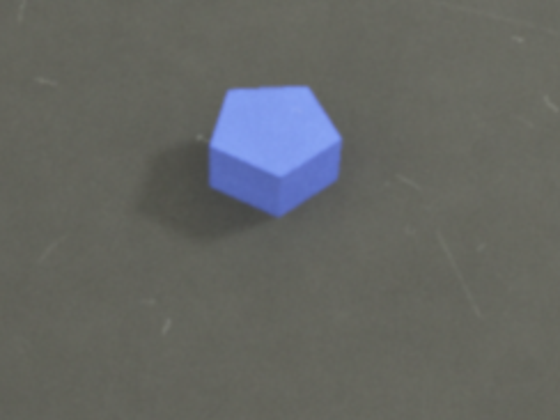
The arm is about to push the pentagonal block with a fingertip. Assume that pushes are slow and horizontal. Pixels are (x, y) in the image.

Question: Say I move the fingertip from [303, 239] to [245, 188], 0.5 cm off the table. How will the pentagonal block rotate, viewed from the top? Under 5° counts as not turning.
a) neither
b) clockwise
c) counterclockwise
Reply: b
